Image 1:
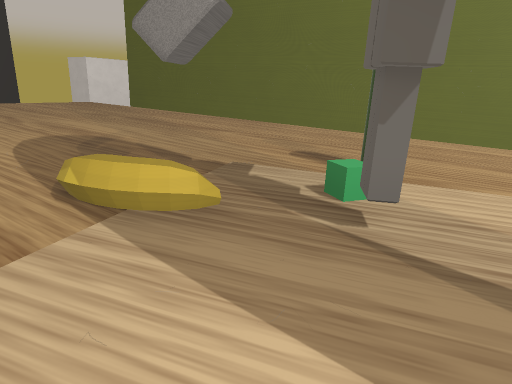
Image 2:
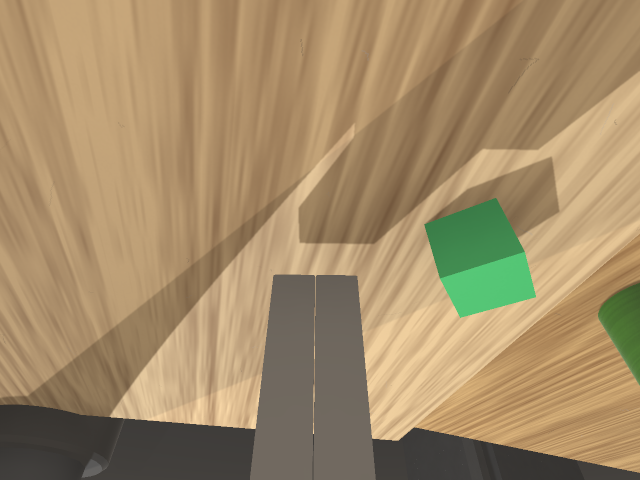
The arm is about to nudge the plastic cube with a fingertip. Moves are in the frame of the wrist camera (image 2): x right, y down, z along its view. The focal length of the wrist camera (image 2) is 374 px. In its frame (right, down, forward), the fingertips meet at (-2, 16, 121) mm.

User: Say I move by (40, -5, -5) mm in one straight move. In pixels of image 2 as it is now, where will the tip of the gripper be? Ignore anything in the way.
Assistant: (444, 274)

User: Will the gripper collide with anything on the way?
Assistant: Yes.
